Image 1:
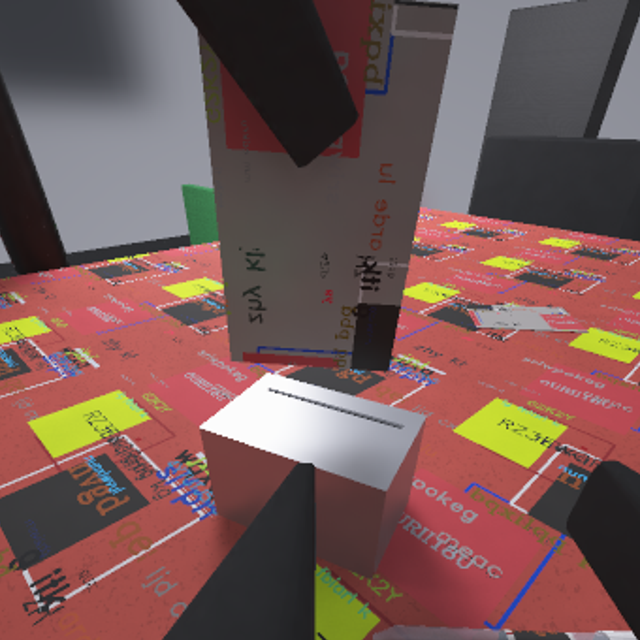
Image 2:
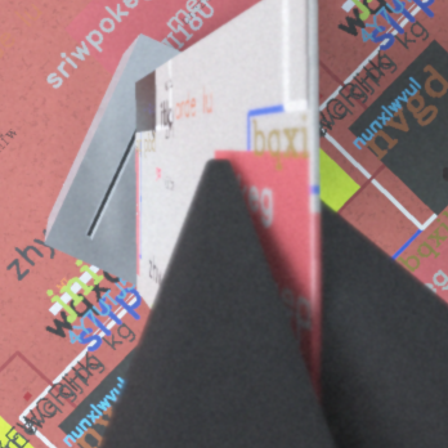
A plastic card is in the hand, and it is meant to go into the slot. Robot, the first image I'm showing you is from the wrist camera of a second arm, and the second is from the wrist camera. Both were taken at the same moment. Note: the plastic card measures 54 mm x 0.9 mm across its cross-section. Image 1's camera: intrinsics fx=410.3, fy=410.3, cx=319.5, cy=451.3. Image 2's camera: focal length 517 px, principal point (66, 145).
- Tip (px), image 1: (310, 366)

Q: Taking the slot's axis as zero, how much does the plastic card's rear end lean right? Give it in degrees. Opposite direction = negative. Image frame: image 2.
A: 3

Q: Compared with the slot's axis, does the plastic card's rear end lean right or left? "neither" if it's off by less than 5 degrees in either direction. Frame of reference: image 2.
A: neither

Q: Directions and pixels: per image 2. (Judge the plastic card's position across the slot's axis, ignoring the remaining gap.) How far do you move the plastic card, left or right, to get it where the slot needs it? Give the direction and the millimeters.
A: 0.7 mm left

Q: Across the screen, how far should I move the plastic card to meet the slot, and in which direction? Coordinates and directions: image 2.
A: 0.7 mm to the left
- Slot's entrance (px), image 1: (331, 407)

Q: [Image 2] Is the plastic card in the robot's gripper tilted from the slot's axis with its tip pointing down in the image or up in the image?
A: Down

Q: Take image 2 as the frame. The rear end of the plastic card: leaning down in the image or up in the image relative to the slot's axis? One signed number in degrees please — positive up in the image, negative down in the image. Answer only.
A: 2

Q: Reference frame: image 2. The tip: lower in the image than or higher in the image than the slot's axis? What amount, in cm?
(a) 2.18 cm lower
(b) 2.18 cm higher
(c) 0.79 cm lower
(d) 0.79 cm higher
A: c
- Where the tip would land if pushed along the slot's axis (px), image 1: (310, 407)
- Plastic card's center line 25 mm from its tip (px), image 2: (161, 194)
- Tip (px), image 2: (137, 186)

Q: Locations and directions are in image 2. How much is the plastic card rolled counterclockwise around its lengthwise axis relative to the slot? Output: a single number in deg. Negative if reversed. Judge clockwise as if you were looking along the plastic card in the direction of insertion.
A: 25
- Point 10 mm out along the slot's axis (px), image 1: (332, 383)
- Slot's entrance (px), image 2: (127, 152)
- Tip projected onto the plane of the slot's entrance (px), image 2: (129, 179)
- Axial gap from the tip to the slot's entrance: 1.67 cm
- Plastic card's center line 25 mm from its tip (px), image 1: (313, 293)
